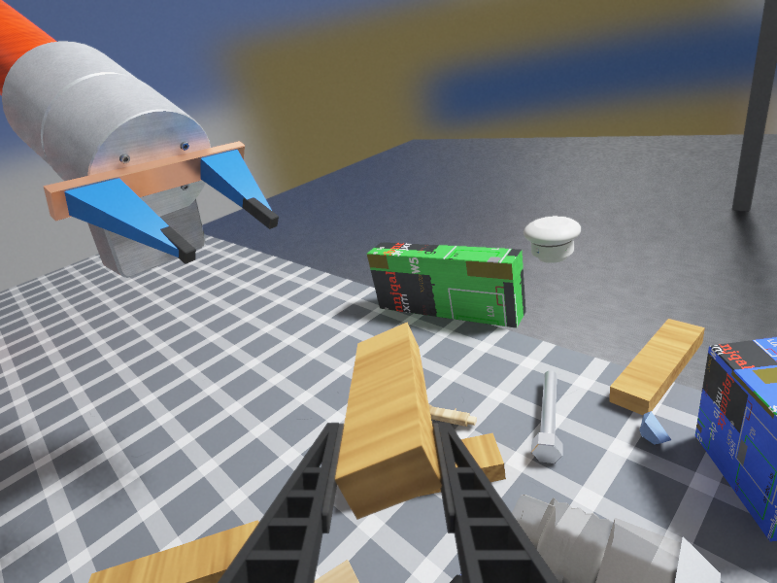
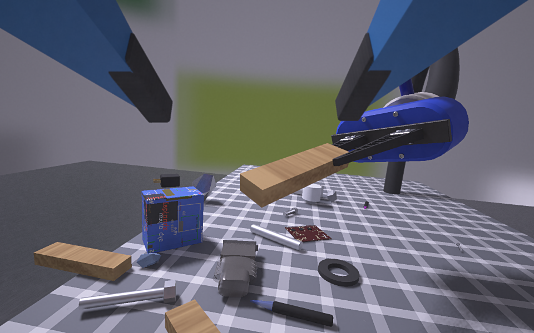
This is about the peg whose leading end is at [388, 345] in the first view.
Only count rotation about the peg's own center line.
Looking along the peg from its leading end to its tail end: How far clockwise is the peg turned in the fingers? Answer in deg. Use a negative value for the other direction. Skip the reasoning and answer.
24.4
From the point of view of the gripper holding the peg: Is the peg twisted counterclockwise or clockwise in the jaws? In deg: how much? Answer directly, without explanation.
counterclockwise, 24.4 deg
